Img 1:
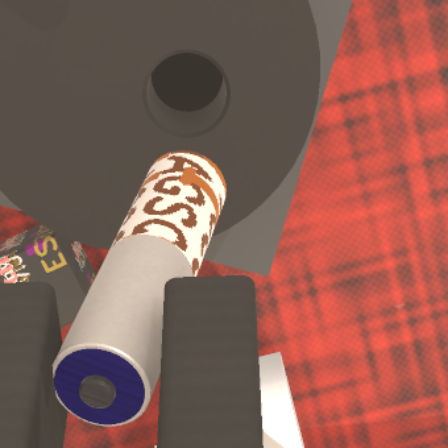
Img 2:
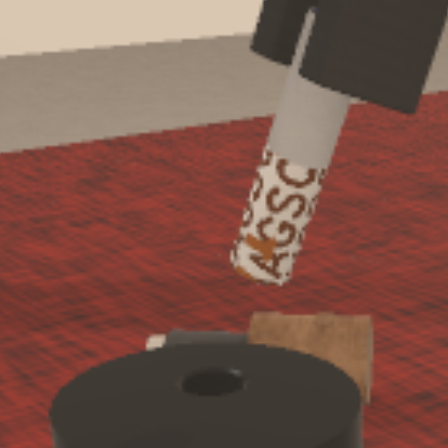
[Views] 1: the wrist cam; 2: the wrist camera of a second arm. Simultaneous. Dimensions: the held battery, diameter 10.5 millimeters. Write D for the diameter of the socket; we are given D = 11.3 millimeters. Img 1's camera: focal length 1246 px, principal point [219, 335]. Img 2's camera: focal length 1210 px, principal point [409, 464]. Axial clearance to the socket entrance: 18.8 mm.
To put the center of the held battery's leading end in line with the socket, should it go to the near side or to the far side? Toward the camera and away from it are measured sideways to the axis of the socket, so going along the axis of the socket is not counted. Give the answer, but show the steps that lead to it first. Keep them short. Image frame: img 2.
Tip at [258, 271], socket at [212, 381]
Gap along the axis ≈ 18.8 mm
Pushed straight in, it lands at [262, 373]
Its miss has a component of 6.0 px to the far side
Scale that way ≈ 2.25 px/mm
Offset = 6.0 / 2.25 = 2.7 mm
Final answer: Near side

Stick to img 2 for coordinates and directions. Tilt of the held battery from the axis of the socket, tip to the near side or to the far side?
Far side

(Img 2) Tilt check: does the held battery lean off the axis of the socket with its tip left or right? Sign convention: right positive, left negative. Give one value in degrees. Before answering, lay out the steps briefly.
Tip at [258, 271]
30 mm back along its center line: [313, 106]
If it were straight, that would be at [251, 90]
The difference has a component of 60.6 px right
At about 6.32 px/mm, that's 60.6 / 6.32 = 9.6 mm
Its rear end leans asin(9.6 / 30) = 19° that way, so its tip points left
Final answer: -19

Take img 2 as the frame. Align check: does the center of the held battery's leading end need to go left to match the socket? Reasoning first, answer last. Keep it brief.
Tip at [258, 271], socket at [212, 381]
Gap along the axis ≈ 18.8 mm
Pushed straight in, it lands at [262, 373]
Its miss has a component of 50.7 px right
Scale that way ≈ 5.72 px/mm
Offset = 50.7 / 5.72 = 8.9 mm
Final answer: Yes
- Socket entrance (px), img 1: [186, 94]
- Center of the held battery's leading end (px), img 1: [187, 185]
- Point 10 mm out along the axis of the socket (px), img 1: [186, 104]
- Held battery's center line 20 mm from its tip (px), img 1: [152, 265]
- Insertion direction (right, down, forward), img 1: [-0.02, -0.32, 0.95]
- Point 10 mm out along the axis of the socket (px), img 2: [209, 327]
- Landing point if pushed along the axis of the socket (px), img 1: [187, 159]
